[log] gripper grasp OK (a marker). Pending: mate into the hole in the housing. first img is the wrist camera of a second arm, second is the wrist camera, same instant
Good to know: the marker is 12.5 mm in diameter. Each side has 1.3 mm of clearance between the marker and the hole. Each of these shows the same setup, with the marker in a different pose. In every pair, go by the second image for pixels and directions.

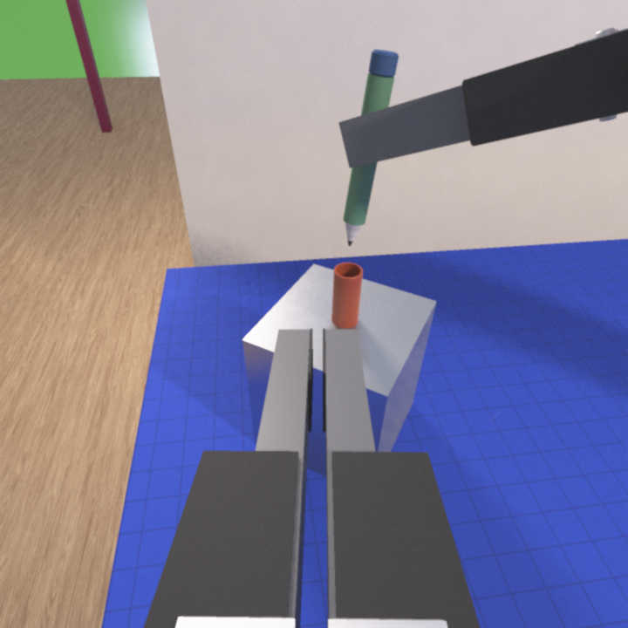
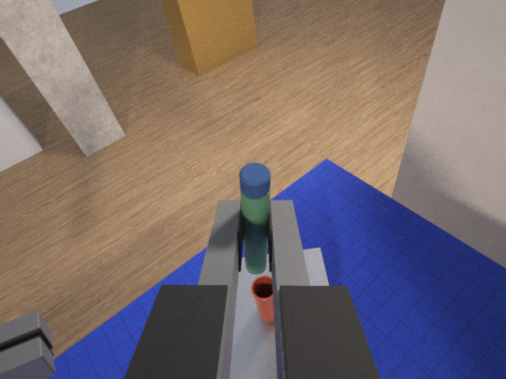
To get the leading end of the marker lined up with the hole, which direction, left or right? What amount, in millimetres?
Right, 3.0 mm
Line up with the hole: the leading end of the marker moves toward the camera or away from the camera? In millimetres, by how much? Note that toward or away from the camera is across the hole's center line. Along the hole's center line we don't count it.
Away, 0.2 mm
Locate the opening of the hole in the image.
[264, 287]

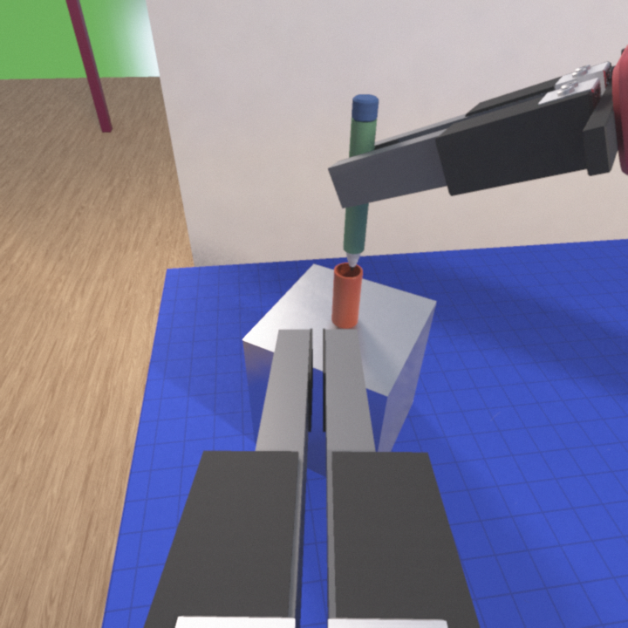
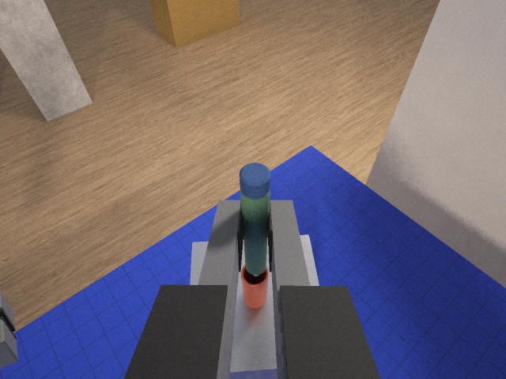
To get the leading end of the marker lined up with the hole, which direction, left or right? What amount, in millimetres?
Left, 0.8 mm
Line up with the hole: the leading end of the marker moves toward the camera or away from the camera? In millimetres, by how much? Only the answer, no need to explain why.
Away, 1.9 mm
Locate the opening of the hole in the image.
[254, 273]

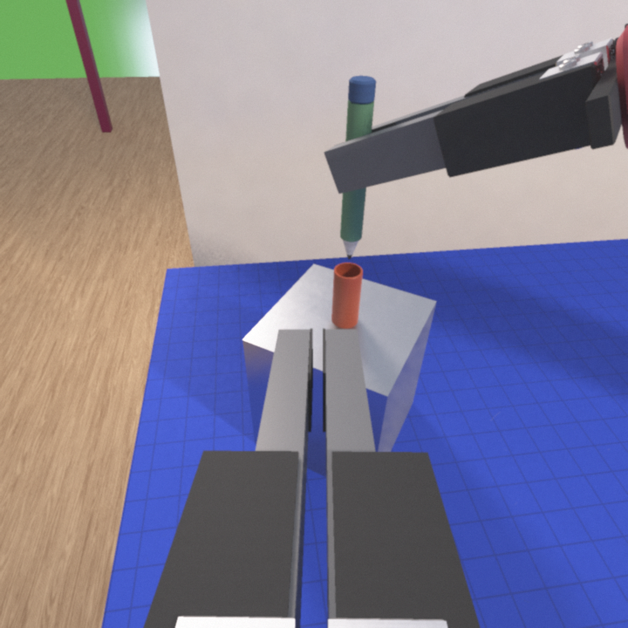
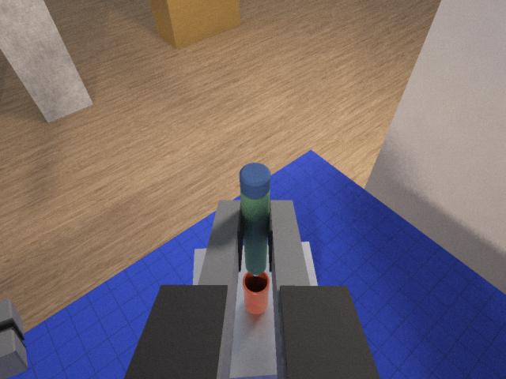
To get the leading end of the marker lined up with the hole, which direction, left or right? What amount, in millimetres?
0.0 mm
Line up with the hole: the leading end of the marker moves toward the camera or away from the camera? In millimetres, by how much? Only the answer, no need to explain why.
0.0 mm
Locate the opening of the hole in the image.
[256, 281]

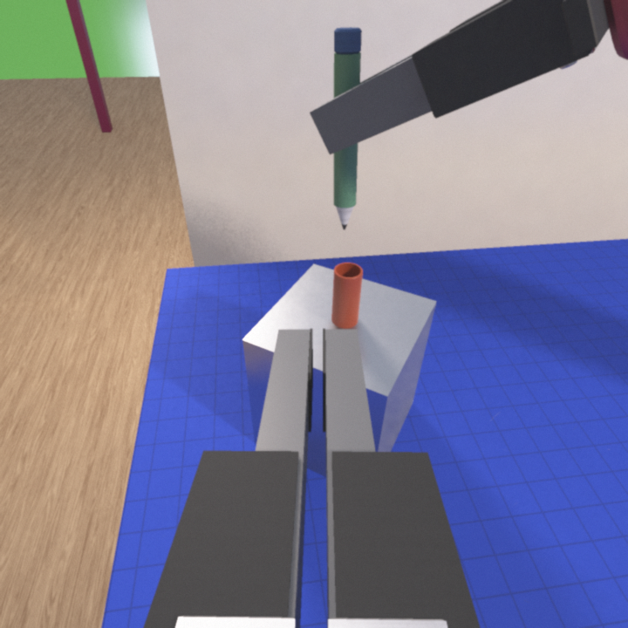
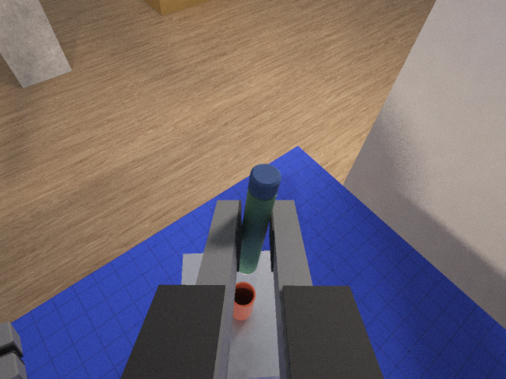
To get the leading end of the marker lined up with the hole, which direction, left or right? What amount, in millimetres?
Right, 0.5 mm
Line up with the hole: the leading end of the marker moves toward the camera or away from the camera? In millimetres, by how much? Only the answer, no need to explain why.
Toward, 4.4 mm
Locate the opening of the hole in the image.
[243, 294]

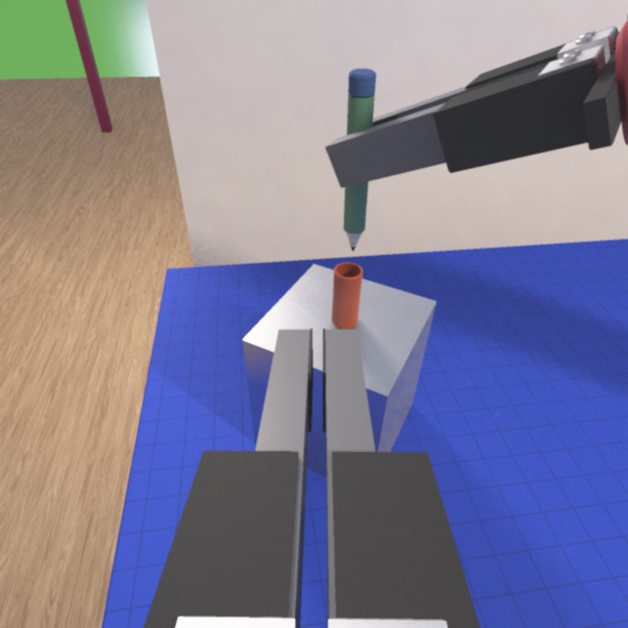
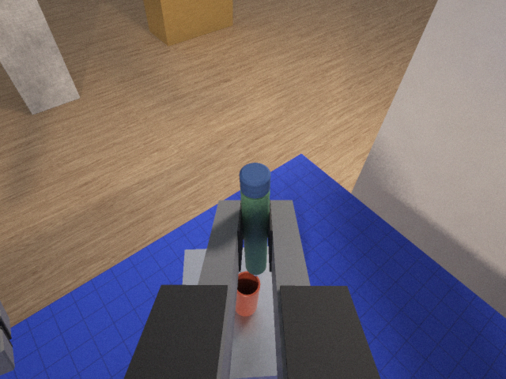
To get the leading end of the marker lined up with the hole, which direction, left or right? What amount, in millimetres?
Left, 5.3 mm
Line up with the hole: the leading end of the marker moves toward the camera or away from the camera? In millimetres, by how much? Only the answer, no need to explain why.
Toward, 1.0 mm
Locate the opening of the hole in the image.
[247, 283]
